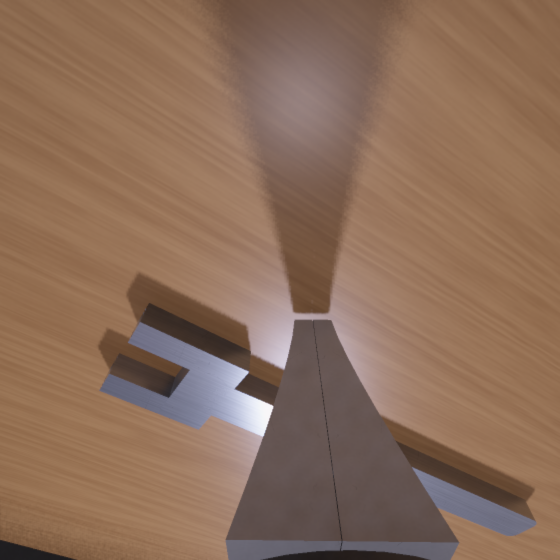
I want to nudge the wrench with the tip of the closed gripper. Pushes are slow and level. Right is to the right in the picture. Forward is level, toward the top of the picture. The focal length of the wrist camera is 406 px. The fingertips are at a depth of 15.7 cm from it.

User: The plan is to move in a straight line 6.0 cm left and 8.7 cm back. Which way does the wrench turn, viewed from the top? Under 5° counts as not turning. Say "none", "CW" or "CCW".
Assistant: CCW
